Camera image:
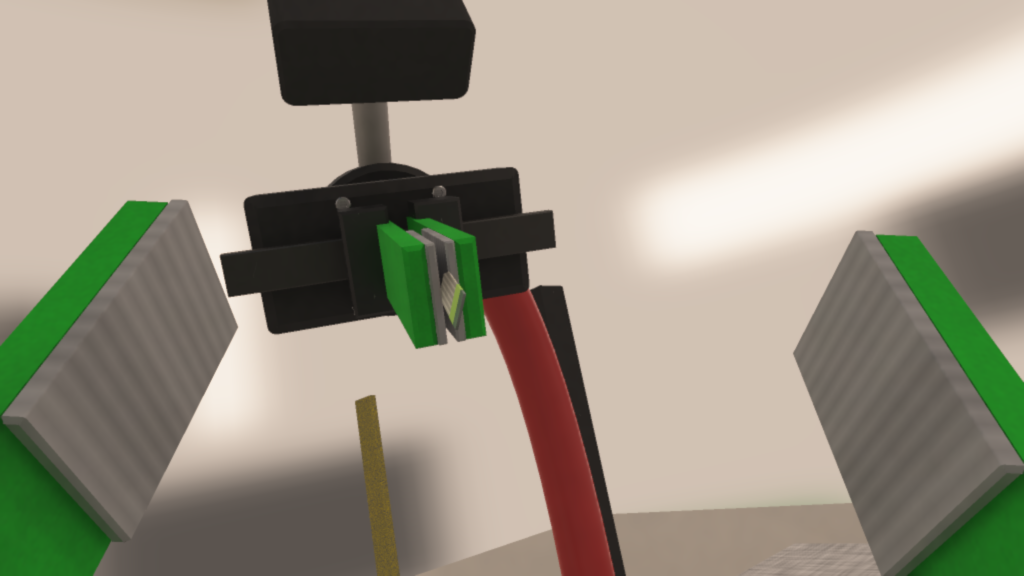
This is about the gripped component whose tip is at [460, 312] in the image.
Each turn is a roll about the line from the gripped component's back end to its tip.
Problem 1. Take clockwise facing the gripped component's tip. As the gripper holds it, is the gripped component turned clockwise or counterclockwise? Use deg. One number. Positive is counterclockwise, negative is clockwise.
-19
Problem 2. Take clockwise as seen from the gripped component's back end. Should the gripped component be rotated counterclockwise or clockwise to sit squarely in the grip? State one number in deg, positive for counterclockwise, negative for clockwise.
-19
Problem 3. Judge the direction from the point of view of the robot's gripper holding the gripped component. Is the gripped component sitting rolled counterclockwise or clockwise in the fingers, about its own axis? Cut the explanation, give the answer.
counterclockwise
